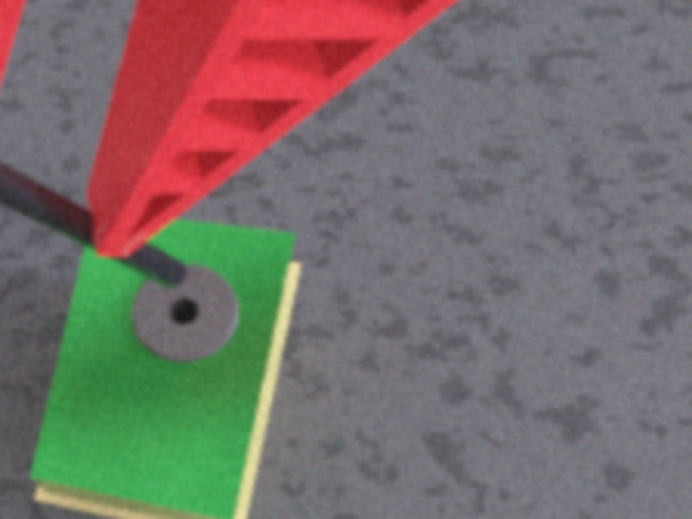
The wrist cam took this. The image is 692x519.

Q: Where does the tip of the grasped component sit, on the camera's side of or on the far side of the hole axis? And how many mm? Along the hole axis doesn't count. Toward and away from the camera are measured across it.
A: Camera's side, 3.0 mm

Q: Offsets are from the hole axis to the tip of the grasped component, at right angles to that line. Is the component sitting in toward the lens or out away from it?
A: in

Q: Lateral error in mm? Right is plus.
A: -1.0 mm

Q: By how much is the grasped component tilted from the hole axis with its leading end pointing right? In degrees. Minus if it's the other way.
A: 25

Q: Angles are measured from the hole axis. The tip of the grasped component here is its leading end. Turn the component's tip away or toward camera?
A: away

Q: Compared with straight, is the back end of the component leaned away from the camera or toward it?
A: Away from the camera

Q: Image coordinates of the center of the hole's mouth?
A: (183, 311)

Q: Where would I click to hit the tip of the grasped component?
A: (172, 273)

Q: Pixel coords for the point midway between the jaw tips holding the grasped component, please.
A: (18, 223)

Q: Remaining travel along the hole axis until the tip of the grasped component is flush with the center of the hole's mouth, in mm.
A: 29.5 mm

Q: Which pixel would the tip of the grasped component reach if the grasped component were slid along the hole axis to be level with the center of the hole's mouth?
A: (178, 329)

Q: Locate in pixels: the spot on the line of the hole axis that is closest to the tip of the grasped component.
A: (179, 251)

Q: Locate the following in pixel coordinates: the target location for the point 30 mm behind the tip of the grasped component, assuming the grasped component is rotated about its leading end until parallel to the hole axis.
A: (164, 192)
